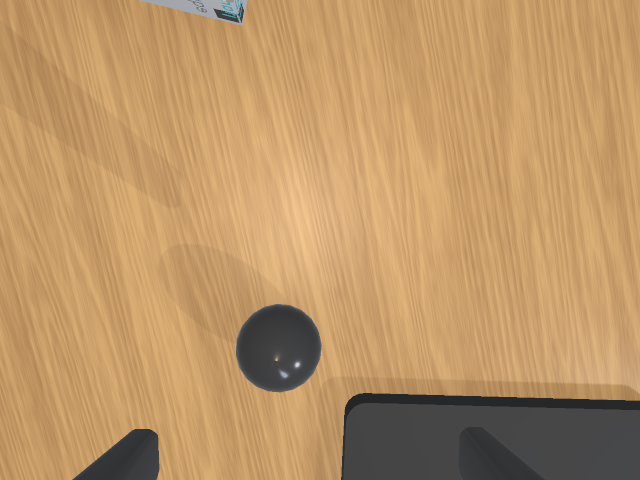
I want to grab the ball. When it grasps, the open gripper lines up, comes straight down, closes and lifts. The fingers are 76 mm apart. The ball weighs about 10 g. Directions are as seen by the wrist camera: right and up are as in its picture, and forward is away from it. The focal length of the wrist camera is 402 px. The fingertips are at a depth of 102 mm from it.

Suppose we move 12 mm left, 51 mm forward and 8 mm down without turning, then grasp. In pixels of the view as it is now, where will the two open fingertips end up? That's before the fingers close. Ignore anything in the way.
[181, 401] and [381, 400]

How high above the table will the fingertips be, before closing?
18 mm

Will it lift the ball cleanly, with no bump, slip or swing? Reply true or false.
false
